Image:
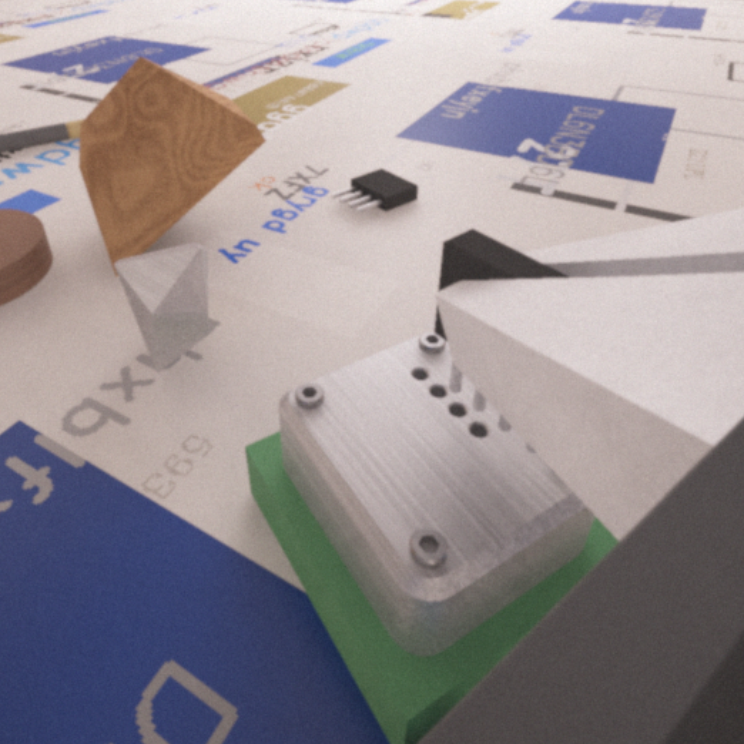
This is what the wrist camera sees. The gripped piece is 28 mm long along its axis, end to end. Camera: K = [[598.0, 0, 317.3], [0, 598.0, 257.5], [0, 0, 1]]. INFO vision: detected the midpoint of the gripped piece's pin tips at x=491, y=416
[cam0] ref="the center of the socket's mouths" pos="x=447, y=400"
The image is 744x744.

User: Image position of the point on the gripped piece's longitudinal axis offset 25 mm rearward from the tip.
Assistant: x=515, y=284
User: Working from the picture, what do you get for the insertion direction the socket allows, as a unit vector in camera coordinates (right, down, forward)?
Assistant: [0.03, 0.85, 0.53]
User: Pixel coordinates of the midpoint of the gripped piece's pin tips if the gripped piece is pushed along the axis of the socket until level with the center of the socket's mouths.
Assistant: x=487, y=437
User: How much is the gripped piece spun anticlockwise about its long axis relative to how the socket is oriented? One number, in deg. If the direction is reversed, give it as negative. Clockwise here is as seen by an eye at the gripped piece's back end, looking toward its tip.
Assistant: 6
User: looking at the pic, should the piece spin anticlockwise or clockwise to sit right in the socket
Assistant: clockwise
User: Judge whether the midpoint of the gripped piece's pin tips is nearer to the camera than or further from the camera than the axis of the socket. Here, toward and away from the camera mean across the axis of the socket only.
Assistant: nearer
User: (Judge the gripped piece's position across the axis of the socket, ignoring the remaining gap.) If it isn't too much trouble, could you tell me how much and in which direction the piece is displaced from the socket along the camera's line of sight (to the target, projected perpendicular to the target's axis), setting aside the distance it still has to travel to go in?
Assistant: 6.4 mm toward the camera
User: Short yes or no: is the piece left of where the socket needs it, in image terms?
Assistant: No
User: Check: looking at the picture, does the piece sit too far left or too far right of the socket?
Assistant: Too far right
